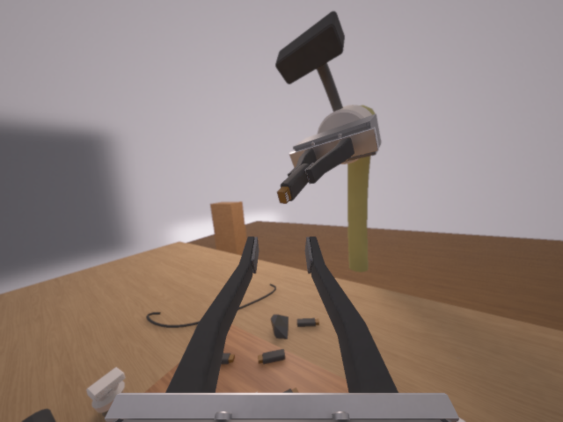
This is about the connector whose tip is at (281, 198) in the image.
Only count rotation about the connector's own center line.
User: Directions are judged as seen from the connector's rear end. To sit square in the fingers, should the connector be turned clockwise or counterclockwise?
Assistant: Clockwise
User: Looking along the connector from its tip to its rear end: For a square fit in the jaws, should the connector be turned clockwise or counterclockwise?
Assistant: Counterclockwise
